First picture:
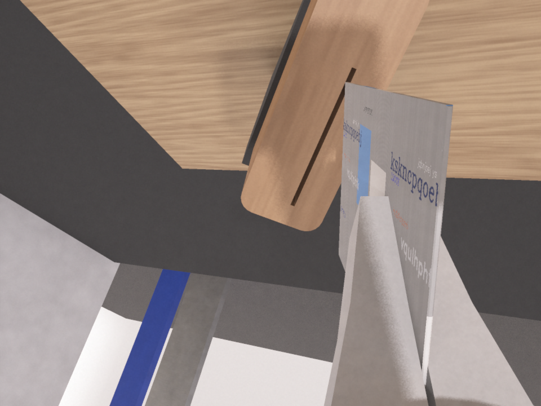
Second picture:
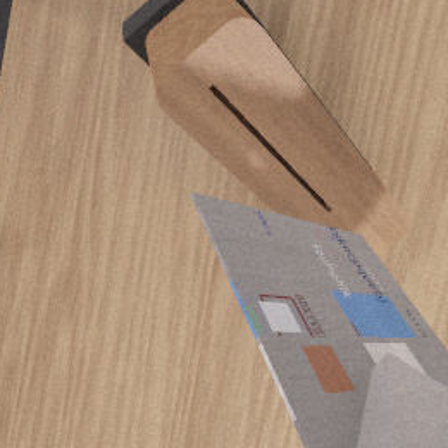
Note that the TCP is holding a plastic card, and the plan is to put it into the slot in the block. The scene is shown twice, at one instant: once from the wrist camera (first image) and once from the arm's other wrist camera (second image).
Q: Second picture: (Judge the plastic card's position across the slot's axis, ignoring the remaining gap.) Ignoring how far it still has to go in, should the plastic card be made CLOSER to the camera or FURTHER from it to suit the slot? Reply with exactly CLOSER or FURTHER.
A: CLOSER
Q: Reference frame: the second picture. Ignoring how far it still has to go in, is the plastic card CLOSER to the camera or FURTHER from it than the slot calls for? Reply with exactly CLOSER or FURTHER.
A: FURTHER
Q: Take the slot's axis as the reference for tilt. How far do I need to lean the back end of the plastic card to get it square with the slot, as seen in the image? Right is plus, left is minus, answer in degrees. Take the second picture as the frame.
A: -3°
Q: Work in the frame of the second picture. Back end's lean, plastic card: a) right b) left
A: a
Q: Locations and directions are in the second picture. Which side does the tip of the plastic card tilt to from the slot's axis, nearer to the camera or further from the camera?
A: nearer
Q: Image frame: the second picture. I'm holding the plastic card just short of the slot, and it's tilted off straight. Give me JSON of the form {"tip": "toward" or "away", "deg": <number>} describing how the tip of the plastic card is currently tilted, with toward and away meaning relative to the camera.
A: {"tip": "toward", "deg": 11}
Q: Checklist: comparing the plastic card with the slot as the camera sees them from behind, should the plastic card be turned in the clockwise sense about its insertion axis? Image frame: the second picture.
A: Yes
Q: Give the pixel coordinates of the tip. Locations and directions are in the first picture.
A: [343, 172]
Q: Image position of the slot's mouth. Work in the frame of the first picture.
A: [321, 141]
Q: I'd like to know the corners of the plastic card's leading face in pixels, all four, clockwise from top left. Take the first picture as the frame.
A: [344, 86], [348, 86], [341, 250], [338, 250]
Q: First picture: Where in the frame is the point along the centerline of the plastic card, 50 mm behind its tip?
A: [378, 220]
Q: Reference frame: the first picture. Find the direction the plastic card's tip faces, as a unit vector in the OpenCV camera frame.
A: [-0.01, -0.27, 0.96]
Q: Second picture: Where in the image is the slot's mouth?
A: [278, 157]
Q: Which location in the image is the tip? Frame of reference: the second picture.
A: [289, 217]
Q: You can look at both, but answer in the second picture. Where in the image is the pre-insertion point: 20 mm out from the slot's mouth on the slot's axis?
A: [298, 190]
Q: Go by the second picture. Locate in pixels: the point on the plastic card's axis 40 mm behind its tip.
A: [364, 336]
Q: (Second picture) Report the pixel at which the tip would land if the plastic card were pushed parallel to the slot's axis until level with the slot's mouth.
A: [266, 172]
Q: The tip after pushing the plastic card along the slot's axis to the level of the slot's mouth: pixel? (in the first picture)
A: [337, 144]
